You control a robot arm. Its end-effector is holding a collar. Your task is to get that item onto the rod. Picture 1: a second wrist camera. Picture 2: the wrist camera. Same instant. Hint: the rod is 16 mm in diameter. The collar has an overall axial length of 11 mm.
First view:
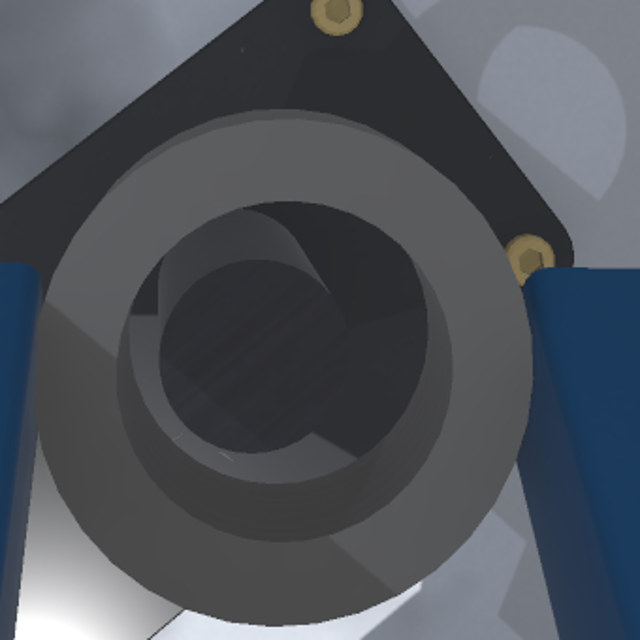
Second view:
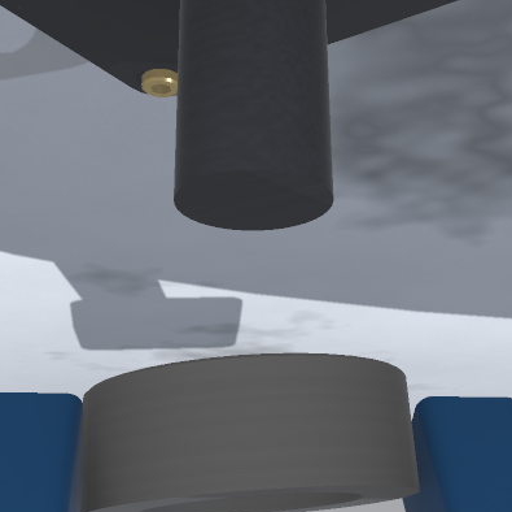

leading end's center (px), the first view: (279, 331)
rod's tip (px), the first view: (255, 356)
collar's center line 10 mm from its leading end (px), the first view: (285, 367)
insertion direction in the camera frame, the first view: [-0.13, 0.04, 0.99]
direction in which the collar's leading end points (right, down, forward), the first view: [-0.08, 0.05, 1.00]
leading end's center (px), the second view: (246, 389)
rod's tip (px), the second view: (253, 202)
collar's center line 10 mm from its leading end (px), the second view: (252, 496)
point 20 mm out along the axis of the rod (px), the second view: (254, 404)
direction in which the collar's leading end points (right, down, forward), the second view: [-0.07, -0.92, 0.39]
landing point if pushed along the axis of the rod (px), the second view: (246, 223)
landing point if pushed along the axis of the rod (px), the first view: (260, 283)
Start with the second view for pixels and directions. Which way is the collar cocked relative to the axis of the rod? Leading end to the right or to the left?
left
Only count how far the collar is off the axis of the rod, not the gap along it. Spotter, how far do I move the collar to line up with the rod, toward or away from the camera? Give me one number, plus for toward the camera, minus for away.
+6 mm
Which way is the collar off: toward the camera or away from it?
Away from the camera, 6 mm.
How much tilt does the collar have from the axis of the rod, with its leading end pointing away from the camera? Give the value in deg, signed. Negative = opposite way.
0
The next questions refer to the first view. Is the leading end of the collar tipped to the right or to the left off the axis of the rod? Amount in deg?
right, 3°
